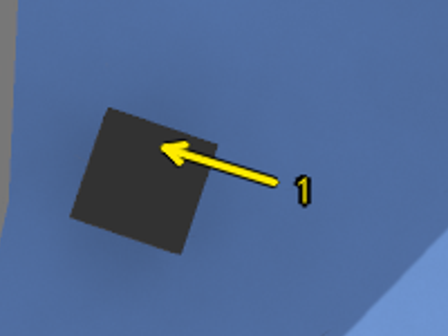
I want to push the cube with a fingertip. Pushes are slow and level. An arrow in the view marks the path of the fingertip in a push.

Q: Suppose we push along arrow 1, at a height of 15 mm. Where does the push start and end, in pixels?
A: From (274, 182) to (165, 148)

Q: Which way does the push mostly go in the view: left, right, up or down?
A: left

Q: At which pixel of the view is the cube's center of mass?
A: (140, 182)

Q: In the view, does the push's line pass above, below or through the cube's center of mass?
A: Above it

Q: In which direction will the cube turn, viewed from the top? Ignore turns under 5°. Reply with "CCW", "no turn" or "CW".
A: CCW
